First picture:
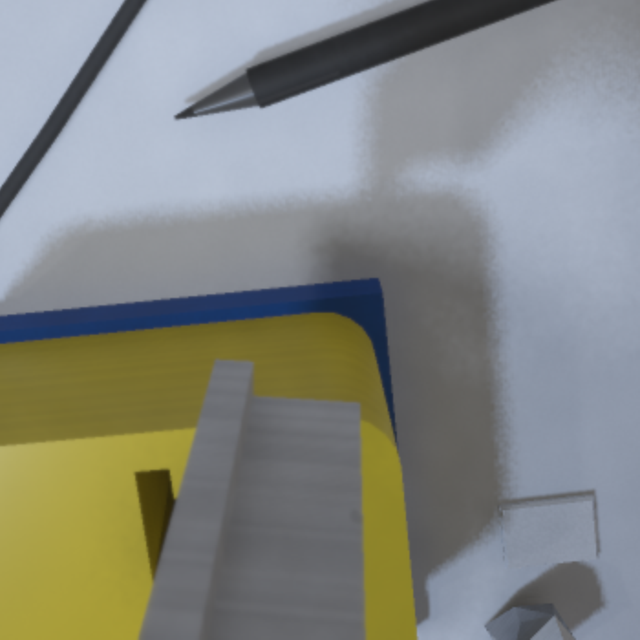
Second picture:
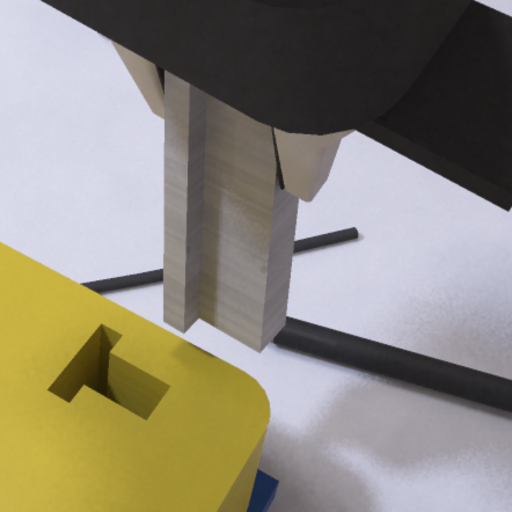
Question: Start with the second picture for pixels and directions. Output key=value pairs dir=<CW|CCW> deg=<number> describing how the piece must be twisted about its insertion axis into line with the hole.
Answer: dir=CCW deg=7
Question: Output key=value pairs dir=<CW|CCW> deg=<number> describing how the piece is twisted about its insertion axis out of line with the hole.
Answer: dir=CW deg=7
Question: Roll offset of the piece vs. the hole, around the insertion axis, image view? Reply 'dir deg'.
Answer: cw 7
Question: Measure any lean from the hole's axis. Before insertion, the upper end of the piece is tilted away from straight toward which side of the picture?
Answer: Left
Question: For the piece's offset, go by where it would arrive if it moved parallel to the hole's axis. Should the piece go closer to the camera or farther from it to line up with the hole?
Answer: Closer
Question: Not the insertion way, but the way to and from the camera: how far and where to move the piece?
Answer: 14.6 mm closer to the camera
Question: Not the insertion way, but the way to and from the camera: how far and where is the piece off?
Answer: 14.6 mm too far from the camera
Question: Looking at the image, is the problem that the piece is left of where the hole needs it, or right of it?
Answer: It's right of it.
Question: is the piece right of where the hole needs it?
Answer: yes
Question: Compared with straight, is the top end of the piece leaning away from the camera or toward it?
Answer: Away
